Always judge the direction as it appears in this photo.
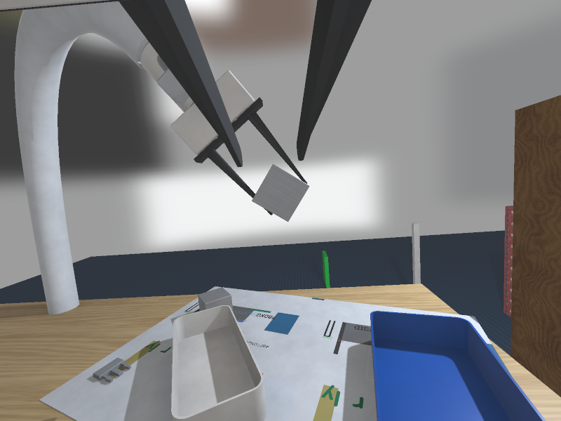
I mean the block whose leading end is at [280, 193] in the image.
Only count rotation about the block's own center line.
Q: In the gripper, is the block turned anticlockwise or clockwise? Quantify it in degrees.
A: anticlockwise, 18°
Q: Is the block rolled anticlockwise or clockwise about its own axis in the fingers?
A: anticlockwise
